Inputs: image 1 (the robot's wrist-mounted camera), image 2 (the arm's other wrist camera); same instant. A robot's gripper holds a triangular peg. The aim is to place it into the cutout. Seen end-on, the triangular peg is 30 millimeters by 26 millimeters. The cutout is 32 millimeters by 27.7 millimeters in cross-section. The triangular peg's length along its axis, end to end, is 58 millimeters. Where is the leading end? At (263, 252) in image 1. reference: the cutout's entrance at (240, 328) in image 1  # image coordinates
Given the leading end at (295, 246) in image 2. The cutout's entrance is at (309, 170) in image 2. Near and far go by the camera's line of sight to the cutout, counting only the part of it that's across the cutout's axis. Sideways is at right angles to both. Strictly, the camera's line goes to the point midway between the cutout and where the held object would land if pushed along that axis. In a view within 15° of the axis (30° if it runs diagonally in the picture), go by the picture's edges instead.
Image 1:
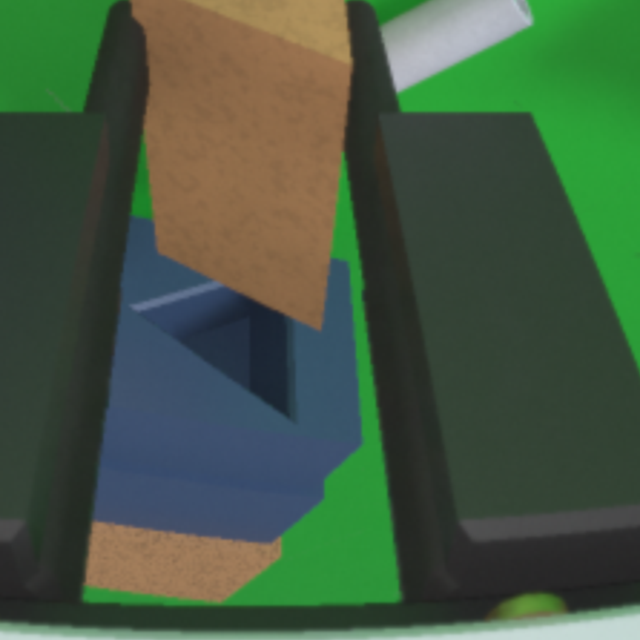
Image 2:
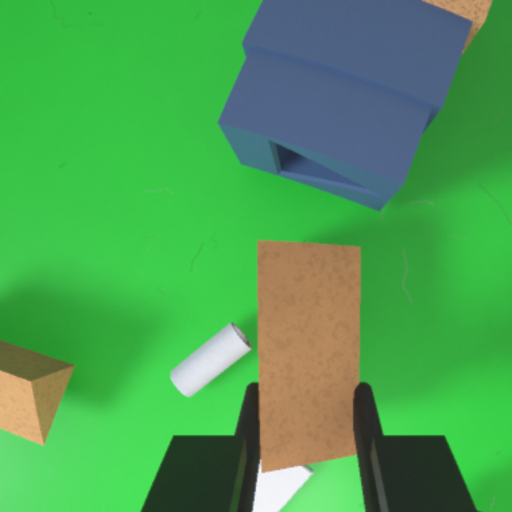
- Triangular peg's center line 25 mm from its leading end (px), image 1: (266, 153)
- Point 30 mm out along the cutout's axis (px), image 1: (305, 234)
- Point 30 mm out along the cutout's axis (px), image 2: (271, 274)
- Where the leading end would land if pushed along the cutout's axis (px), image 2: (321, 176)
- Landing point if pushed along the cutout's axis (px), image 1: (222, 315)
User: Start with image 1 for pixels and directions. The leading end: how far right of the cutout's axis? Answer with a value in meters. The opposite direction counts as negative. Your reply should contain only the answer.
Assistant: -0.0039
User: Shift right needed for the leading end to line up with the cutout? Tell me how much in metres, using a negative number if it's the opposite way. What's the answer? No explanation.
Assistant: +0.0039
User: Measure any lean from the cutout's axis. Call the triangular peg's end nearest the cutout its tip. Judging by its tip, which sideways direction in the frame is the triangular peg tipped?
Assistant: Right
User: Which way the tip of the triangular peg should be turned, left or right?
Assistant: It should be turned to the left.
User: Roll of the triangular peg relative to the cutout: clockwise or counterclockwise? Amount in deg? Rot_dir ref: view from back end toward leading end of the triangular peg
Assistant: 0 degrees
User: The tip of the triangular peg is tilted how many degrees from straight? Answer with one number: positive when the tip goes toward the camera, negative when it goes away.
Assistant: -10°
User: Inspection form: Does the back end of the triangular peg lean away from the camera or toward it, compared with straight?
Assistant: The back end leans 10° toward the camera.
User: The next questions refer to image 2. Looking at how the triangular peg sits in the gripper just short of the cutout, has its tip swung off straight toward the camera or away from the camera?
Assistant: Its tip has swung 2° away from the camera.
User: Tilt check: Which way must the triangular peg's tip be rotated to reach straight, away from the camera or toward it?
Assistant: The tip must be rotated 2° toward the camera.
